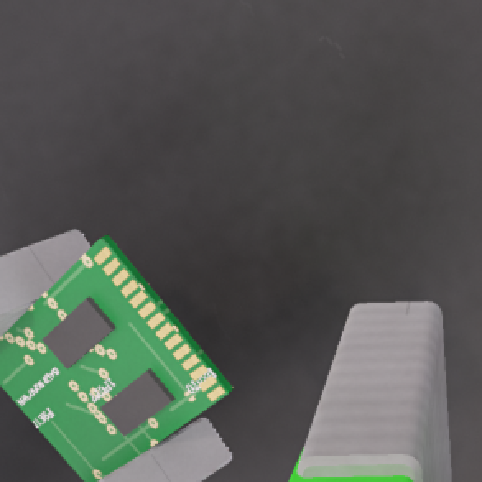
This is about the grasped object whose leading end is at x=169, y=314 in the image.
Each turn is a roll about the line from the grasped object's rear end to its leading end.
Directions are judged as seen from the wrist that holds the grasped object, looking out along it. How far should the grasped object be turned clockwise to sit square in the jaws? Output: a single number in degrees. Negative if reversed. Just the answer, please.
-7

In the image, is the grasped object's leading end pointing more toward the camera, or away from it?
toward
